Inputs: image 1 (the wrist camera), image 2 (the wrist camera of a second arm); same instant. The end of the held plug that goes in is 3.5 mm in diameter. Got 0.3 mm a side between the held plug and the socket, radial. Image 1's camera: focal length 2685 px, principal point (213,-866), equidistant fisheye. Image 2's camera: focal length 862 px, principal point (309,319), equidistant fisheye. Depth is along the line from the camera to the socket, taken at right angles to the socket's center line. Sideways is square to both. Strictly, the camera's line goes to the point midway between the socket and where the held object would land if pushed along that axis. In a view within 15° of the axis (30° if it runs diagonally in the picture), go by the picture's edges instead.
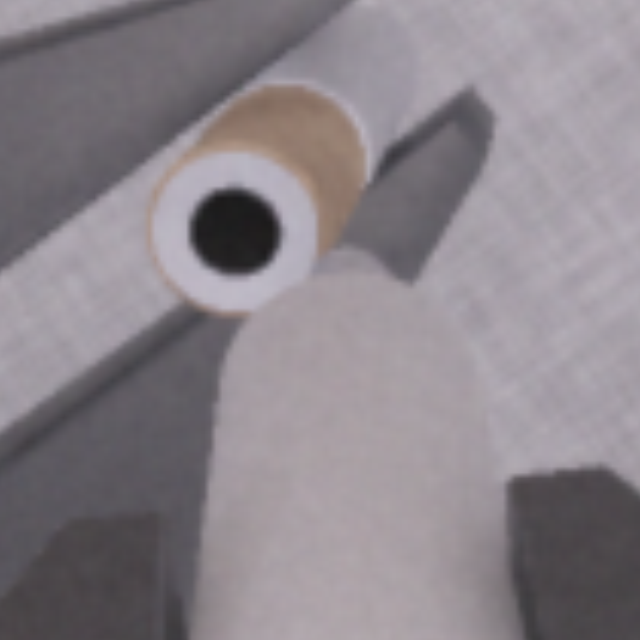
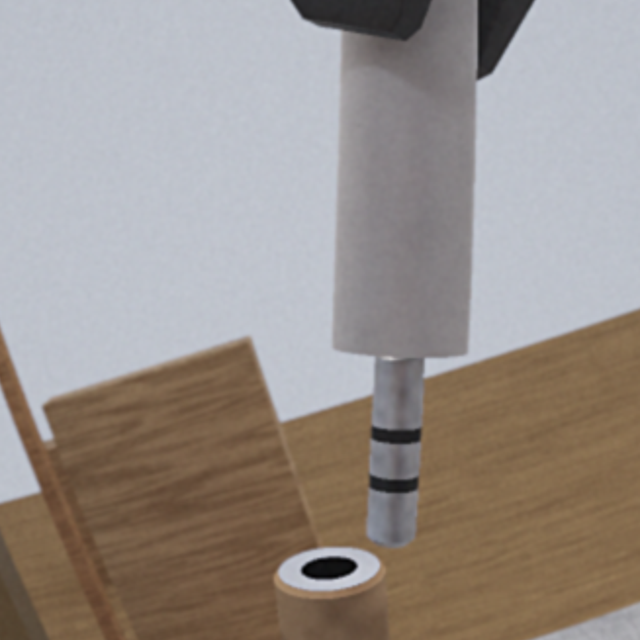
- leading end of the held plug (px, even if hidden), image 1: (347,283)
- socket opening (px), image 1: (235,232)
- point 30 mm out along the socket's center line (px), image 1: (83,436)
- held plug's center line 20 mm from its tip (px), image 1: (351,449)
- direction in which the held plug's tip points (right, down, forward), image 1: [0.04, 0.13, 0.99]
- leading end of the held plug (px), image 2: (390,542)
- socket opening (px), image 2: (329,568)
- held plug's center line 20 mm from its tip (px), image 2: (403,262)
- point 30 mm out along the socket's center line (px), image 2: (288,125)
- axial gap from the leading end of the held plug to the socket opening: 0.5 mm
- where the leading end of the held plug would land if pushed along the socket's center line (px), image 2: (390,548)
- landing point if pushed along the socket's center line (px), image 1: (348,280)
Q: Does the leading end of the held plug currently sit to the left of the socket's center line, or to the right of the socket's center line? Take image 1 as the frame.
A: right
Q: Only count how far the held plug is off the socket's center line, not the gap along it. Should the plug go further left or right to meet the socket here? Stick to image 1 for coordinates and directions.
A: left
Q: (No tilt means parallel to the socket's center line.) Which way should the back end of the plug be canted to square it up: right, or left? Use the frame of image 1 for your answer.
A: It should be canted left.
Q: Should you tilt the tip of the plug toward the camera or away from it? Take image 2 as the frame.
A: away
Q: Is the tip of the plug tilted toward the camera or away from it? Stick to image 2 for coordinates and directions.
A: toward
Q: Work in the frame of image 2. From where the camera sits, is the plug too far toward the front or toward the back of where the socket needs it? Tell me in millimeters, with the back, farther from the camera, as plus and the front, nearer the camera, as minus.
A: +2.6 mm
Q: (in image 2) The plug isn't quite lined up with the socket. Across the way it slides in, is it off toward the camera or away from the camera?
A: away
